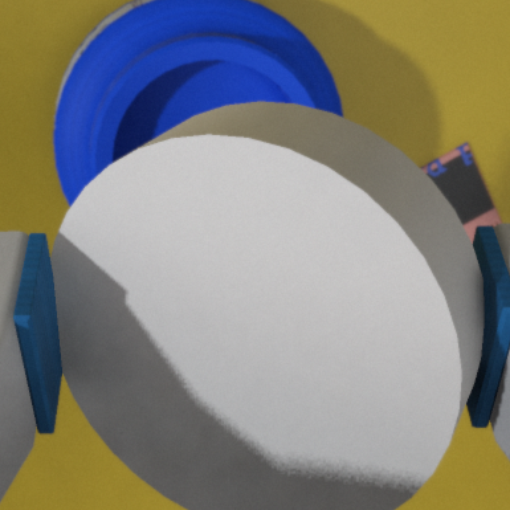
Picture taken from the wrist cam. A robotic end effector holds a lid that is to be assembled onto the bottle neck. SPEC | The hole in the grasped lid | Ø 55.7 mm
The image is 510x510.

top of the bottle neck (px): x=211, y=160
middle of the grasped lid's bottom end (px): x=281, y=300
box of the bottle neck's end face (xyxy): [95, 42, 323, 269]
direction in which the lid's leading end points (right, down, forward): [0.42, -0.40, 0.82]
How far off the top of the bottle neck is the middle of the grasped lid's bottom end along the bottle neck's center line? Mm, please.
Unclear from nearly end-on: probably 72 to 95 mm. A look from the side would help.
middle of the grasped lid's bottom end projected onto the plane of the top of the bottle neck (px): x=206, y=169
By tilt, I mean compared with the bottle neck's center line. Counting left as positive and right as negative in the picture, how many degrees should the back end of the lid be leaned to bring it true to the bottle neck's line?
-32°
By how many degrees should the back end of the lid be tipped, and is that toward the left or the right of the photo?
32°, toward the right.
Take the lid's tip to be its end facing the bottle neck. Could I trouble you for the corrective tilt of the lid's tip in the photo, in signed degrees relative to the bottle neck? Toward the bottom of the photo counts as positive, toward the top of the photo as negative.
+5°
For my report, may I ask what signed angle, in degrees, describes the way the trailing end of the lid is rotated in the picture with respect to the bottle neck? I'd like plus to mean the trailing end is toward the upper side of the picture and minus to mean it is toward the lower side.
-5°
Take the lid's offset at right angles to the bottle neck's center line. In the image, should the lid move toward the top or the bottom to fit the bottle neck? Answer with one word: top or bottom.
top
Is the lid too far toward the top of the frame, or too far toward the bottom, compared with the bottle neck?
Too far toward the bottom
